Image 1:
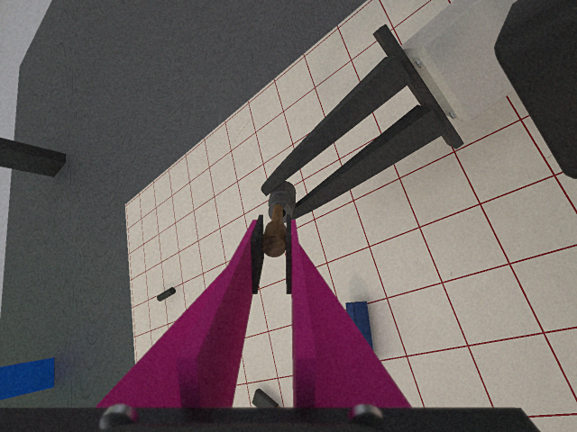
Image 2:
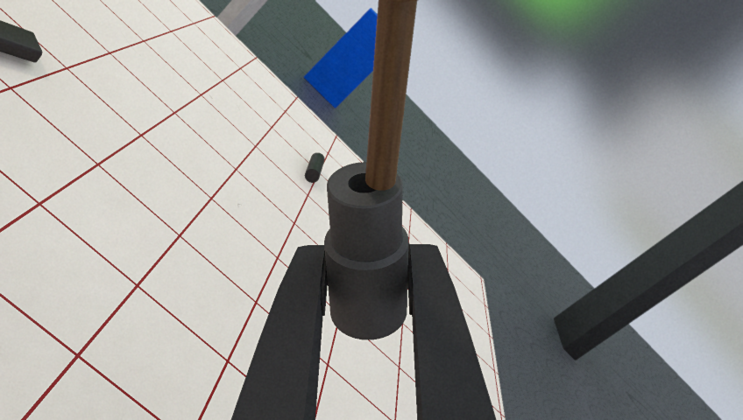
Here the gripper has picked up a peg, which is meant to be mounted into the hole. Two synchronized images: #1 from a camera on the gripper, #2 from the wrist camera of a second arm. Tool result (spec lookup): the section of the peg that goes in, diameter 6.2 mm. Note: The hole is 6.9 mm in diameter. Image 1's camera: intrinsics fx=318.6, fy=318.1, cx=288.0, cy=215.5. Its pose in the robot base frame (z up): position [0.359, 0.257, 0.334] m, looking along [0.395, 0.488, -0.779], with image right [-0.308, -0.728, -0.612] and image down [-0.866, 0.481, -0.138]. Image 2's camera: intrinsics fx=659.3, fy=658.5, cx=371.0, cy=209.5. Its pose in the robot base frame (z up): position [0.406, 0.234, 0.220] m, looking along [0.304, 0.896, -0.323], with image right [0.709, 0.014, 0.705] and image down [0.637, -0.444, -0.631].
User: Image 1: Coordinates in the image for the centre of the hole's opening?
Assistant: (280, 212)

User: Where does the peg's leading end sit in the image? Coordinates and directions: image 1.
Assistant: (278, 209)

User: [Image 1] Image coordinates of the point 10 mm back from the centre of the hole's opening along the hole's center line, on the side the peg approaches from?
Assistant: (279, 219)

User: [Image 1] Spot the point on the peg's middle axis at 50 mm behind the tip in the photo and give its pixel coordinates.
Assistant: (275, 235)

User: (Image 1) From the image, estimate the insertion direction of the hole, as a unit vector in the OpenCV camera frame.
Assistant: [0.04, -0.40, 0.92]

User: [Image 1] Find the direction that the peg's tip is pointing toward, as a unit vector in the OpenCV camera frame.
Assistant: [0.00, -0.27, 0.96]

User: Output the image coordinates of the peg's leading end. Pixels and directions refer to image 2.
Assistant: (380, 179)

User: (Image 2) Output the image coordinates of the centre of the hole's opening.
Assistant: (364, 182)

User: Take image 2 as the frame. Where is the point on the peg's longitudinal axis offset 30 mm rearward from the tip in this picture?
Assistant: (392, 53)

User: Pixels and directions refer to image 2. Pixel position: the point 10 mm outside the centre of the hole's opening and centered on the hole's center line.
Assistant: (363, 142)

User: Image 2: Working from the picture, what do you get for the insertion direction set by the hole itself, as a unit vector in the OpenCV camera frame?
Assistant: [0.02, 0.77, 0.63]

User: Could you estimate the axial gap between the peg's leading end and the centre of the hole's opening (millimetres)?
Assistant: 1.8 mm

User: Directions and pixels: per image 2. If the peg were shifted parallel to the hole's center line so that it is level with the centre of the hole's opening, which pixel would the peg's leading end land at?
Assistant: (380, 186)

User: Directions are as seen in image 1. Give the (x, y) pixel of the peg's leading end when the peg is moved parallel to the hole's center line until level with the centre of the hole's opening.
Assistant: (278, 208)

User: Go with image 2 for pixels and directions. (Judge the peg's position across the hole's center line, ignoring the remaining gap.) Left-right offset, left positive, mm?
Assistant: -3.3 mm

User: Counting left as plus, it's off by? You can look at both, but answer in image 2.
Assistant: -3.3 mm

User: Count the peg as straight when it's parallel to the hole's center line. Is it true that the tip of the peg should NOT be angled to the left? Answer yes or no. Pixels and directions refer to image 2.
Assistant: yes

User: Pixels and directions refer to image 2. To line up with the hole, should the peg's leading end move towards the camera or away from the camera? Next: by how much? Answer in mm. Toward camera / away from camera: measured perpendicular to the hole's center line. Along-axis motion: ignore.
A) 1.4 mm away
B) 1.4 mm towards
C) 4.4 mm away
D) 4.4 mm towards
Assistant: A

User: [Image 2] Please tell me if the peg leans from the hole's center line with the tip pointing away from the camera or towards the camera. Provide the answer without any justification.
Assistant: Away

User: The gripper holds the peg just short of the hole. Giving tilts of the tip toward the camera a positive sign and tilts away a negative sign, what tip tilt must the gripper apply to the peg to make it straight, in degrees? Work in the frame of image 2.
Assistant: +7°

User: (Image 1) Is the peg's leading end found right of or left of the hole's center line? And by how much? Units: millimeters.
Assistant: Left, 1.6 mm

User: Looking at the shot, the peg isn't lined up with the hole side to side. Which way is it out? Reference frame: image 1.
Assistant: Left

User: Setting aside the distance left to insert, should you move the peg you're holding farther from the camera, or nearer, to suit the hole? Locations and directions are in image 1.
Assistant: Farther

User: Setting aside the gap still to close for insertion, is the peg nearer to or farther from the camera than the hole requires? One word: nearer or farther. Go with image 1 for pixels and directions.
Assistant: nearer
